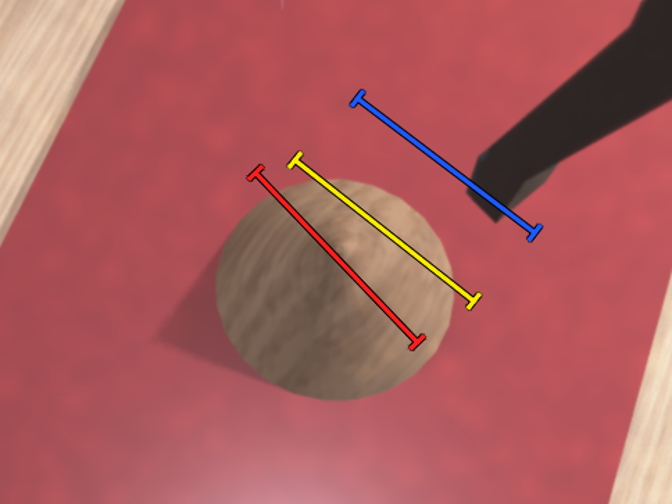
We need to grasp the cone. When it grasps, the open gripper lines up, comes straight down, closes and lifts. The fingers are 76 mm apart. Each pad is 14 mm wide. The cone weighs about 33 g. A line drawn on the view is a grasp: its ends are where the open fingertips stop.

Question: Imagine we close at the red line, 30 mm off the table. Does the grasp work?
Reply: No
